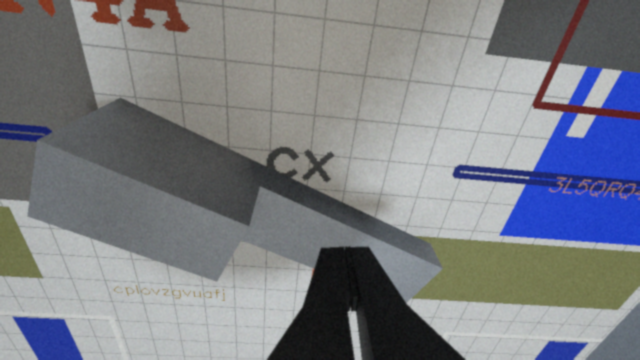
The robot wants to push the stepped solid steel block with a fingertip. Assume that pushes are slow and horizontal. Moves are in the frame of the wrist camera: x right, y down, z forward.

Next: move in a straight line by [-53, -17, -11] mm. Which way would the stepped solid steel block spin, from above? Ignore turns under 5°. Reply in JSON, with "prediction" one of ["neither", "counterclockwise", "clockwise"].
{"prediction": "counterclockwise"}

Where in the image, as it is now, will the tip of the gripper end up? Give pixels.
[170, 207]

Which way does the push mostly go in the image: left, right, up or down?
left
